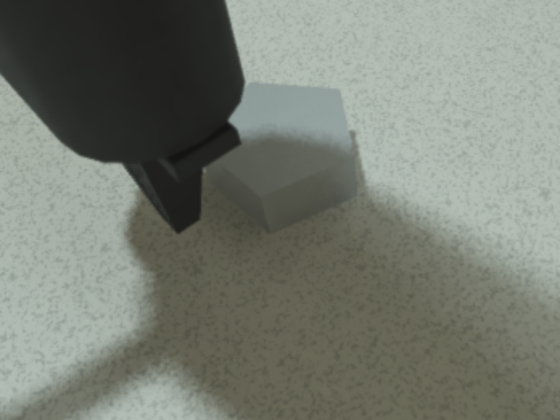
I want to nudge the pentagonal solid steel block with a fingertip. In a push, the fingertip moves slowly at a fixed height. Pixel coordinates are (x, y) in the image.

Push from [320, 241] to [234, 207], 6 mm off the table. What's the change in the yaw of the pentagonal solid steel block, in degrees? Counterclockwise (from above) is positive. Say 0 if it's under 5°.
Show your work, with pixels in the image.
In the image, it goes mostly left.
The center of mass is at [284, 151]. Projected to the push's height, it's at [286, 160].
The push's line passes below the center of mass.
Pushing left, below the center of mass, turns it clockwise.
Answer: -38
